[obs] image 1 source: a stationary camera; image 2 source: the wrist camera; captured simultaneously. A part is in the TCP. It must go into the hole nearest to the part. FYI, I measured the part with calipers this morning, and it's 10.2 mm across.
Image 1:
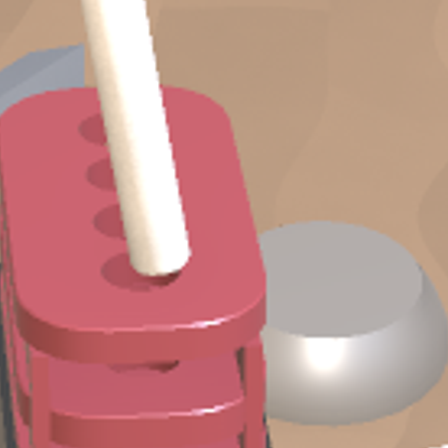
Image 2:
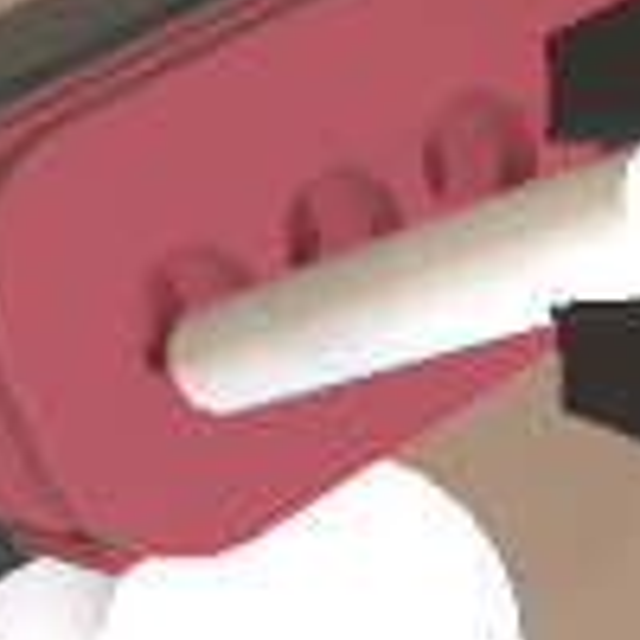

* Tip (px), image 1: [161, 262]
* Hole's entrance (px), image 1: [140, 270]
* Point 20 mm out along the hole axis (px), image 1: [139, 167]
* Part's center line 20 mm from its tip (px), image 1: [141, 157]
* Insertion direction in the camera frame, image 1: [0.03, 0.86, 0.51]
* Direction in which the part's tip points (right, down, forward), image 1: [0.18, 0.88, 0.44]
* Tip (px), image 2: [214, 359]
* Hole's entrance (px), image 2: [201, 319]
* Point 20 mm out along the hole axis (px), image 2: [307, 321]
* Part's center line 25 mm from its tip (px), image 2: [351, 314]
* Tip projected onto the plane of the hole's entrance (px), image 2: [204, 358]
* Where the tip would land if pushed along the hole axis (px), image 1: [161, 273]

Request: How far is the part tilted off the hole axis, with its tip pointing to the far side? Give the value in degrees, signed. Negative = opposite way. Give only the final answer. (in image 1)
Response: -4

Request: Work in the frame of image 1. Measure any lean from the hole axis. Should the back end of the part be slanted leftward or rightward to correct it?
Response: It should be slanted rightward.

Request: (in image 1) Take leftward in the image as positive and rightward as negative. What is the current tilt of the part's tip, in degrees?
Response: -9°

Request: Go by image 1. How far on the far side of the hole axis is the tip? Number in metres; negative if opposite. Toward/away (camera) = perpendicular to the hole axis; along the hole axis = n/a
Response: -0.0011
